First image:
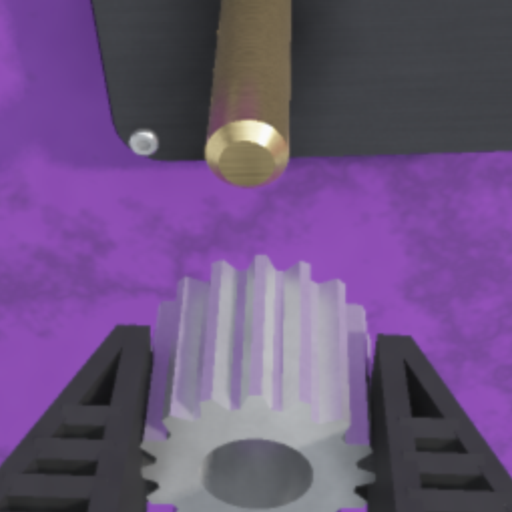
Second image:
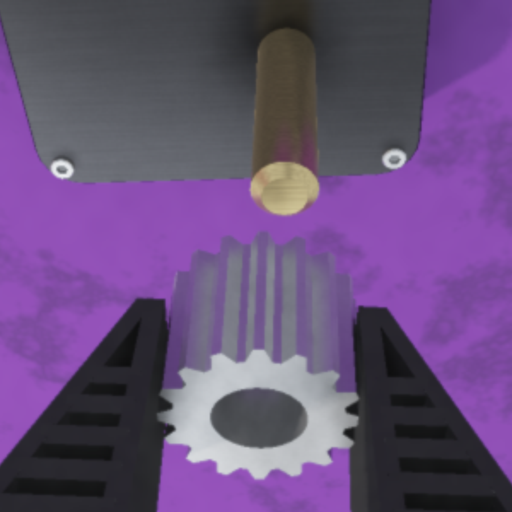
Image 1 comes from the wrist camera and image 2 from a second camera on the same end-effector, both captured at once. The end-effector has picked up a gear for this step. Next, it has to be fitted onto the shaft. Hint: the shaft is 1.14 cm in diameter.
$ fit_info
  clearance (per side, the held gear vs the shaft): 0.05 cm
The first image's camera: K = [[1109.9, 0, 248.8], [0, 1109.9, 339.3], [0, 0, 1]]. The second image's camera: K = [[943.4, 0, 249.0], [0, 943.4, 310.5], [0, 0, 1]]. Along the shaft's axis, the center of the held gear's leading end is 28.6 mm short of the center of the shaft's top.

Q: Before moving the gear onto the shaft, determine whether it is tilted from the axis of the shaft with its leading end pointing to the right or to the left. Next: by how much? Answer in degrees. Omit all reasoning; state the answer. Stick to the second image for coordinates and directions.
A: 0°
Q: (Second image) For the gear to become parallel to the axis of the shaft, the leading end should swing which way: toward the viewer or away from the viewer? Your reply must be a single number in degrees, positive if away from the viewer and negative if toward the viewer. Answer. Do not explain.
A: 0
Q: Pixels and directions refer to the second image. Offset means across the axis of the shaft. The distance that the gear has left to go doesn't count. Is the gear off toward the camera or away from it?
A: toward
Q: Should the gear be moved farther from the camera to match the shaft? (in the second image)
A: Yes
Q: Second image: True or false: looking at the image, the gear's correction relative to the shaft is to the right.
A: True
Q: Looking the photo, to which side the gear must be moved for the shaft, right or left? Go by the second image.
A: Right
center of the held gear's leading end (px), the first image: [261, 336]
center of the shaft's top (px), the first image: [246, 163]
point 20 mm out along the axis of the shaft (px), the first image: [240, 261]
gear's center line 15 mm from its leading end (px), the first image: [257, 432]
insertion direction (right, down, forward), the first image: [0.03, -0.71, 0.70]
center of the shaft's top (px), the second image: [284, 196]
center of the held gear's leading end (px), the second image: [263, 301]
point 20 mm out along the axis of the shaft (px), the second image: [283, 280]
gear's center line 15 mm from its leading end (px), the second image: [260, 383]
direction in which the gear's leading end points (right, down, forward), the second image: [0.03, -0.71, 0.70]
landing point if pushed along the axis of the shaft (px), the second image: [267, 175]
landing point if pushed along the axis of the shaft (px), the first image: [267, 189]
